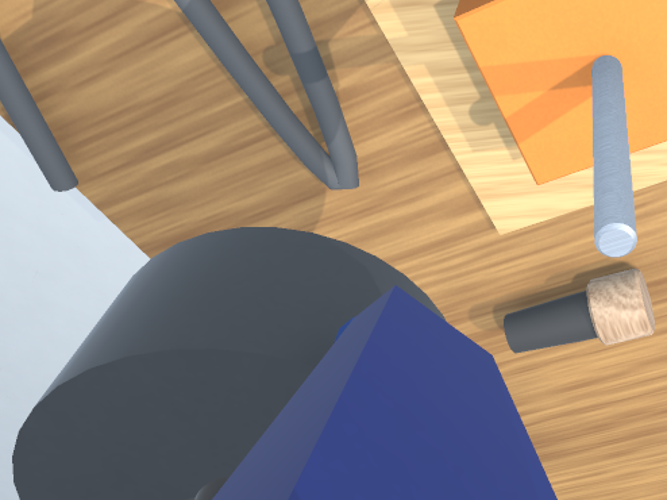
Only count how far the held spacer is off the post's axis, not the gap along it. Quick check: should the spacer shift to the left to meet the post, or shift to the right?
It should shift to the right.

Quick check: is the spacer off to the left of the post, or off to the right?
It's off to the left.

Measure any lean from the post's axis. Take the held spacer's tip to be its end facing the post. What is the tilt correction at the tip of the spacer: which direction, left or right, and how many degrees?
Right, 5°

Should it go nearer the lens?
No

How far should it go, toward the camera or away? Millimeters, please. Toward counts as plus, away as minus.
-8.4 mm

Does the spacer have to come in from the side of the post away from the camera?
No

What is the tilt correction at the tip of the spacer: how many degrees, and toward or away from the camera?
9° toward the camera

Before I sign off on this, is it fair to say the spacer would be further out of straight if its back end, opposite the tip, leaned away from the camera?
No

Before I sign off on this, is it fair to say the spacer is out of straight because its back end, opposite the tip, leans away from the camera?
No
